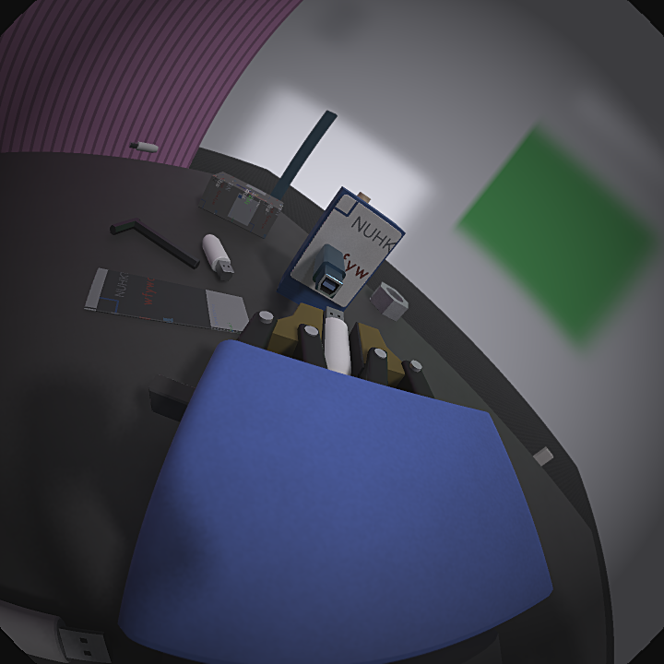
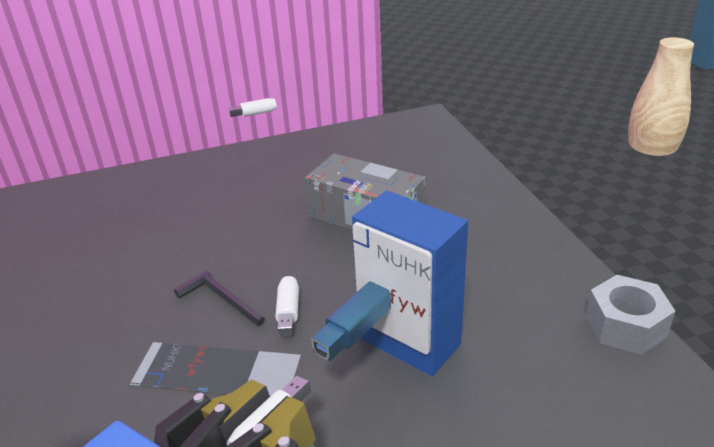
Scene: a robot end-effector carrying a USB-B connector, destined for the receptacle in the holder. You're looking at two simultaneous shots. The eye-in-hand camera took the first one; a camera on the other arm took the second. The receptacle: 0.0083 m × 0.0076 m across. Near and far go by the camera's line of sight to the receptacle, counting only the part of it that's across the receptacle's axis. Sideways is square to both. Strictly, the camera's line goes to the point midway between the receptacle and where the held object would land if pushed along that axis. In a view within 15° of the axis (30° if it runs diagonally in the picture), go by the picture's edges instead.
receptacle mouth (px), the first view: [328, 286]
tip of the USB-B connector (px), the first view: [332, 315]
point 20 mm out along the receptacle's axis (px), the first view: [328, 305]
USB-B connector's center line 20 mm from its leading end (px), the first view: [332, 340]
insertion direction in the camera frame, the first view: [0.00, -0.56, 0.83]
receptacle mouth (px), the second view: [320, 349]
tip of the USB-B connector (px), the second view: [304, 383]
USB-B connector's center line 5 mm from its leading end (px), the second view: [297, 390]
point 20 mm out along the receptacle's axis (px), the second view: [292, 376]
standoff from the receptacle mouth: 17.6 mm
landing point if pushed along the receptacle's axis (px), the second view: [329, 360]
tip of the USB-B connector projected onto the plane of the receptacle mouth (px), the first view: [332, 297]

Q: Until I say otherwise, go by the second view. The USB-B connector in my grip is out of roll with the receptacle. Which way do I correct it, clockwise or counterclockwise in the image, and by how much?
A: Clockwise, by 12°.

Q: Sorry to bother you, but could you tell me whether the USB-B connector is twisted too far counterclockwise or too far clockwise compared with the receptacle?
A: Counterclockwise

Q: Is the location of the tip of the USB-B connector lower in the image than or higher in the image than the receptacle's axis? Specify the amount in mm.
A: 6.5 mm lower

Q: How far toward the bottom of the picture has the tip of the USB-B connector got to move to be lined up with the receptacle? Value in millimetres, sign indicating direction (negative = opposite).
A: -6.5
